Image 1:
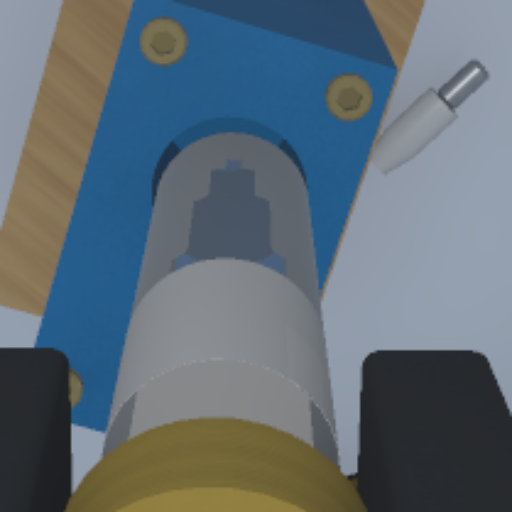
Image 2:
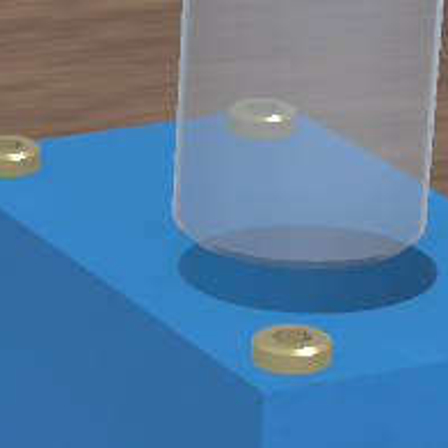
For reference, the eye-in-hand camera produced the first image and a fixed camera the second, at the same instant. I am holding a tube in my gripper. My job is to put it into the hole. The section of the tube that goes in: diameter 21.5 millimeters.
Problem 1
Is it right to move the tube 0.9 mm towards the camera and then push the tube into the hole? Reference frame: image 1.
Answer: Yes. It's already straight, so go ahead.
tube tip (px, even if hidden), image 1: (232, 205)
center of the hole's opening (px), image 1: (229, 192)
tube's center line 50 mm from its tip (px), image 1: (226, 330)
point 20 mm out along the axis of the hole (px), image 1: (230, 236)
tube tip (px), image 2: (298, 229)
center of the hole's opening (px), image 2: (307, 268)
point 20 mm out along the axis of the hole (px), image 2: (316, 39)
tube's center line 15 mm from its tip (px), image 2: (308, 58)
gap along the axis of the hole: 3.3 mm
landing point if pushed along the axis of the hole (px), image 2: (296, 266)
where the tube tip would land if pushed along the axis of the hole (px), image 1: (232, 199)
